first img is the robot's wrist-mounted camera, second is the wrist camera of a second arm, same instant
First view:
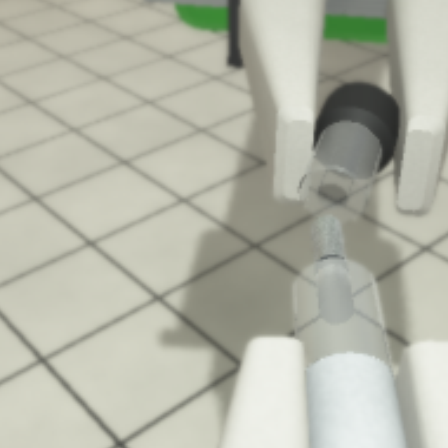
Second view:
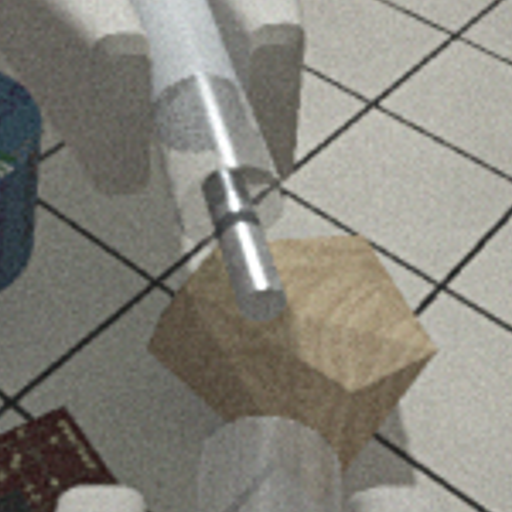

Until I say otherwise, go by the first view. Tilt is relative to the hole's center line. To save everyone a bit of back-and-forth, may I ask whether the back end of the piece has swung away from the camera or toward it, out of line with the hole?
Toward

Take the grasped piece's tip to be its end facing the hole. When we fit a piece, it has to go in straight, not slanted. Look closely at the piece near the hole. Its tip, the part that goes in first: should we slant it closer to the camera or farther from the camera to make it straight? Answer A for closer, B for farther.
A

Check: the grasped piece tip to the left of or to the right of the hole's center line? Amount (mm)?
Right, 0.6 mm

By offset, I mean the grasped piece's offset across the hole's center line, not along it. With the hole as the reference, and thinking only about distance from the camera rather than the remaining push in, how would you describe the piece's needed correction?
Further from the camera

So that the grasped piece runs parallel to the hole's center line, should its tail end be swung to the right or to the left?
Left

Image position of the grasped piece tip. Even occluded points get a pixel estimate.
[326, 227]

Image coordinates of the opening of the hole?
[332, 196]

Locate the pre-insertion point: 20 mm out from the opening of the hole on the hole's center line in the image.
[296, 294]

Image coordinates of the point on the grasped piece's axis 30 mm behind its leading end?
[353, 435]

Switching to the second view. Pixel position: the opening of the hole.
[269, 457]

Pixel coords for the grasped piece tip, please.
[263, 305]

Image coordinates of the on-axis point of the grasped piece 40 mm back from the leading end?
[168, 25]

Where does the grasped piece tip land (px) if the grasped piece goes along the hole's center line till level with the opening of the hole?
[255, 421]

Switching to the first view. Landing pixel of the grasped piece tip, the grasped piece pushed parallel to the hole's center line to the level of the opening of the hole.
[344, 176]
